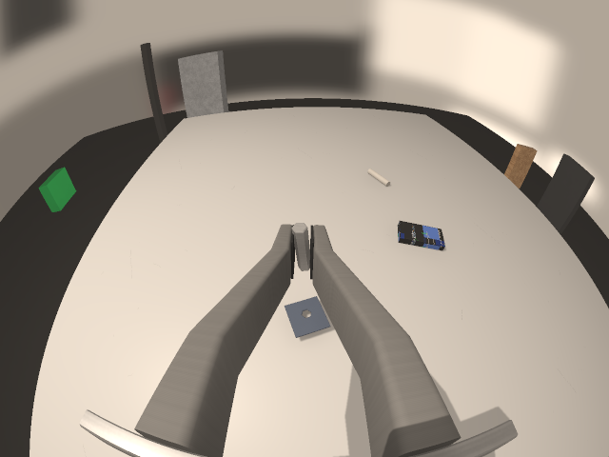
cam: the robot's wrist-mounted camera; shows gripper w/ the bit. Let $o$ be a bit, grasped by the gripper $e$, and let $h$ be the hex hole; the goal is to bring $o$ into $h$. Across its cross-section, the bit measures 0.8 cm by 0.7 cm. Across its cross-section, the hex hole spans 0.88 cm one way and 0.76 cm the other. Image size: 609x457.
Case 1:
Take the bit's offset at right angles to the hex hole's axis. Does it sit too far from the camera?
No.
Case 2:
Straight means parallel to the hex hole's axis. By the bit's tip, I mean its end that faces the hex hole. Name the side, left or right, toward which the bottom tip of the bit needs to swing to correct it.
left
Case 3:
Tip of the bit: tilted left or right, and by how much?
Right by 5°
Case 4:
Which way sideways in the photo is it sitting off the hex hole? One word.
left
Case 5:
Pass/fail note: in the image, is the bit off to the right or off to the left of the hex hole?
Off to the left
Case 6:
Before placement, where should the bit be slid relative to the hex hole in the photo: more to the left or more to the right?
It should be slid more to the right.
